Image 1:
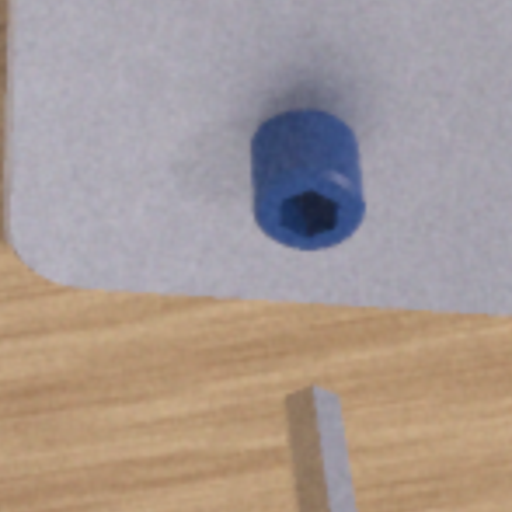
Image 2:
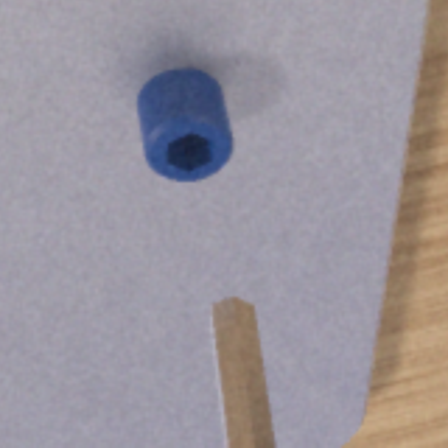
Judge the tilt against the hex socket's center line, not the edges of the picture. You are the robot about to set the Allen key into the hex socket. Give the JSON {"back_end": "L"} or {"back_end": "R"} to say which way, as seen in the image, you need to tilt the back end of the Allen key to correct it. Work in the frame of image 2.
{"back_end": "R"}
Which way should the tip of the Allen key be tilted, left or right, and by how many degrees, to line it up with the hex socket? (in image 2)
Left, 3 degrees
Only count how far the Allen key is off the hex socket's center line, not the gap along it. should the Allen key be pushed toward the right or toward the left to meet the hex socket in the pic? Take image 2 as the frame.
toward the left
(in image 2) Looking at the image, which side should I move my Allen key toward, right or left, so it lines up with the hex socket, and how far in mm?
Left, 1 mm
